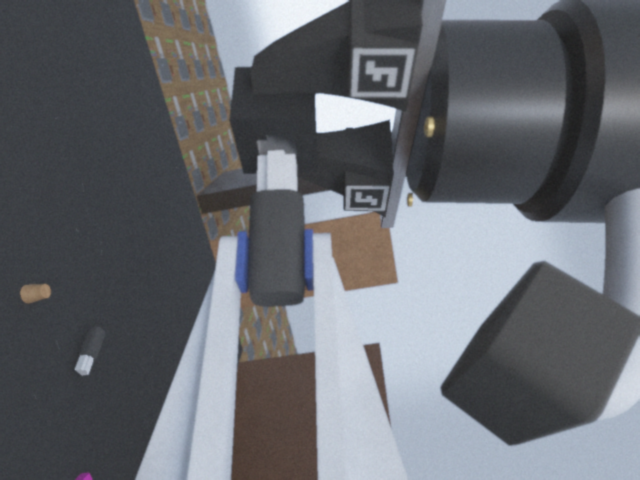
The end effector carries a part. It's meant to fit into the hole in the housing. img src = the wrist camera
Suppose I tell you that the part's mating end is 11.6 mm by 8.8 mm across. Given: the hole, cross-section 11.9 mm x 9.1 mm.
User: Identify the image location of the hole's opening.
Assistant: (277, 147)
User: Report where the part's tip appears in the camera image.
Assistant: (277, 160)
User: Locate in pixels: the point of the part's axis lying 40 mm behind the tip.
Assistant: (277, 277)
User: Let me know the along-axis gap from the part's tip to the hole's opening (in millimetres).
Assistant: 3 mm
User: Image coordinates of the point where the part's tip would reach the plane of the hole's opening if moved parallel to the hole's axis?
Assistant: (277, 153)
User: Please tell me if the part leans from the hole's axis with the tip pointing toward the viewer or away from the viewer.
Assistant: toward
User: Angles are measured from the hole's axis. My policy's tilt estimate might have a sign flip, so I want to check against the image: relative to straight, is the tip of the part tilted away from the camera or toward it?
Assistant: The tip is tilted toward the camera.
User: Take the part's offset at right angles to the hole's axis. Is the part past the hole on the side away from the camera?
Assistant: Yes
